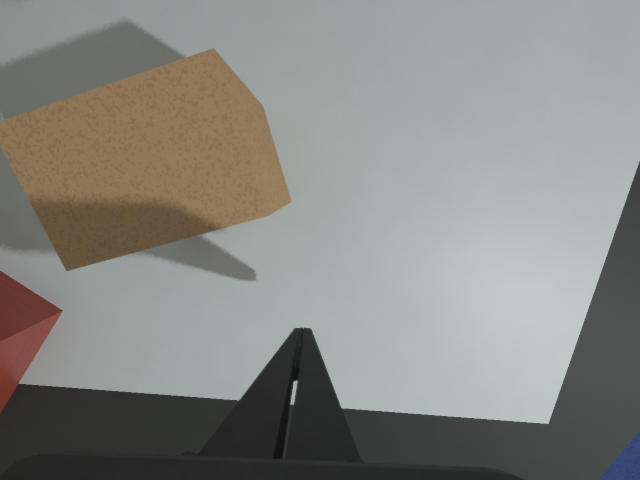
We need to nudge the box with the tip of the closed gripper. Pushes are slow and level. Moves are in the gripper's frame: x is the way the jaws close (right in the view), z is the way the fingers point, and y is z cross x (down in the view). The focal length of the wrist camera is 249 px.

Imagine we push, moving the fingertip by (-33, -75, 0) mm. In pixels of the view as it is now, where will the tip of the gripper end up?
(227, 175)

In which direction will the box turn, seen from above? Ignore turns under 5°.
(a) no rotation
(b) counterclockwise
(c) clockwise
b

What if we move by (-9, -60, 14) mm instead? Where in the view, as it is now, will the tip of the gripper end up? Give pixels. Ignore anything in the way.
(287, 207)

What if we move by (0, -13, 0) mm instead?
(303, 308)

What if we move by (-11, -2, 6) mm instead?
(282, 322)

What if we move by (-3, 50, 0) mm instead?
(296, 413)

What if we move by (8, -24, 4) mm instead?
(321, 285)
